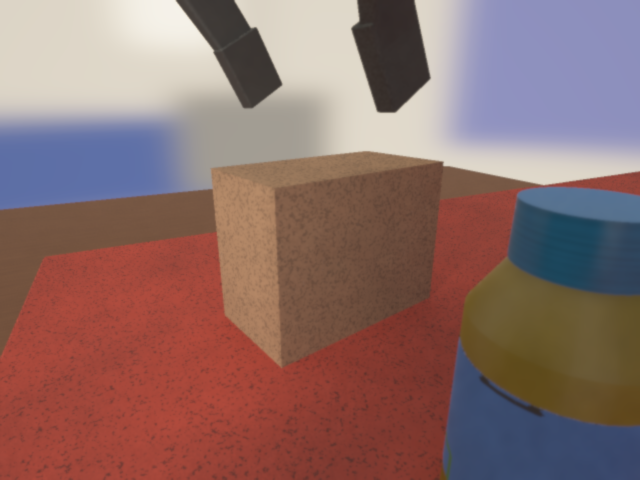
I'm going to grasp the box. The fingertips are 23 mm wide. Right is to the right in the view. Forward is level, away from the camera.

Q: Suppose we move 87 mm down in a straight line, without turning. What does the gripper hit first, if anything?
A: Nothing
